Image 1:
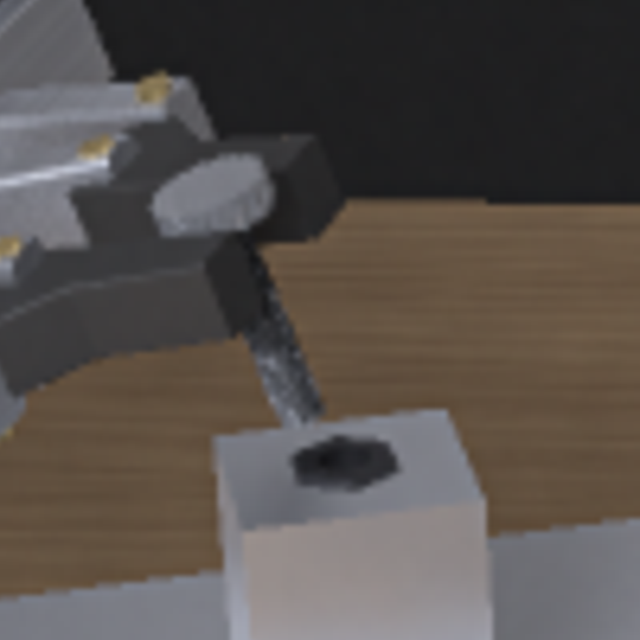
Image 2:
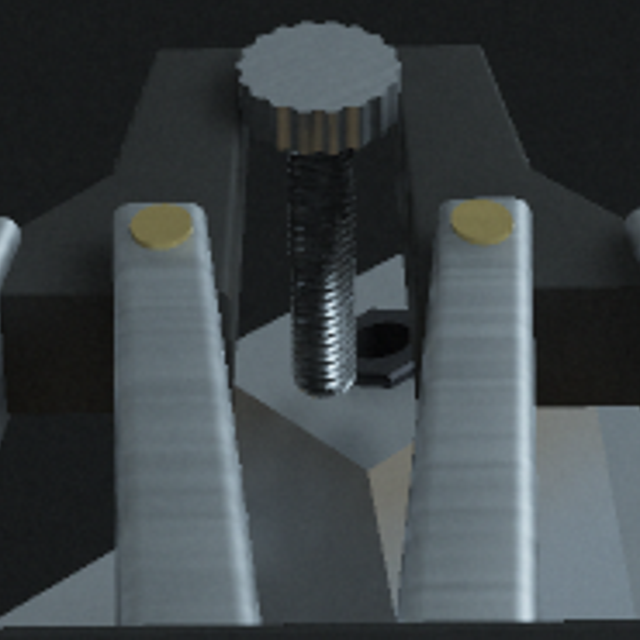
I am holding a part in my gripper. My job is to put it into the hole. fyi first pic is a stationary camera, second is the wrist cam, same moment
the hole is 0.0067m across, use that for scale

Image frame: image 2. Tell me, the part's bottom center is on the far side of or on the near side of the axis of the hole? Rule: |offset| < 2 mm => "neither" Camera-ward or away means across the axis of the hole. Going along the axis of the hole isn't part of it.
Near side
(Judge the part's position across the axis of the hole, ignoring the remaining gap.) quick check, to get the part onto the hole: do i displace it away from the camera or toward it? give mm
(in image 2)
away from the camera, 8 mm
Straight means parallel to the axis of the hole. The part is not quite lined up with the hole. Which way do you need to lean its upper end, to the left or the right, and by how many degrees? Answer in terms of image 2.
To the left, 8°
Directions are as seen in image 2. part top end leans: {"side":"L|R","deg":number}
{"side":"R","deg":8}
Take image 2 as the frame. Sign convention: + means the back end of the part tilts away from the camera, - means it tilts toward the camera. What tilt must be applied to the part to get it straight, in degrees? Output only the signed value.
+14
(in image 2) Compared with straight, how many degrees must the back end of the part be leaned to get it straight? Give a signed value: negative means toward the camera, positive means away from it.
+14°
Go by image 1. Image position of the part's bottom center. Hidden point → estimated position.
[303, 417]
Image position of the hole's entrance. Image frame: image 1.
[344, 458]
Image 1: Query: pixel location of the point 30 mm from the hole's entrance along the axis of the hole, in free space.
[327, 226]
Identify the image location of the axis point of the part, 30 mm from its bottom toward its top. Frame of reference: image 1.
[215, 205]
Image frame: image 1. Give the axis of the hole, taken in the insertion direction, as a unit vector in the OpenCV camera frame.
[0.10, 0.91, 0.41]
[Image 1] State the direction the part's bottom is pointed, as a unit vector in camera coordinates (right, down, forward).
[0.38, 0.84, 0.40]
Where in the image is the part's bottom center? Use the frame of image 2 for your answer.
[324, 376]
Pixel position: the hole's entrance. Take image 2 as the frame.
[379, 340]
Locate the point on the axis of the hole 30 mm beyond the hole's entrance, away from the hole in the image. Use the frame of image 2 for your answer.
[324, 43]
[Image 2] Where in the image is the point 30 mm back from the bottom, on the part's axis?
[319, 92]
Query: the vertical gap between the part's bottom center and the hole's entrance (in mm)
2 mm
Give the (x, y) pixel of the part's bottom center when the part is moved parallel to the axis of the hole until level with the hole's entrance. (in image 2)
[327, 394]
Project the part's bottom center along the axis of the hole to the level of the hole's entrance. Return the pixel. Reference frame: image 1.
[304, 430]
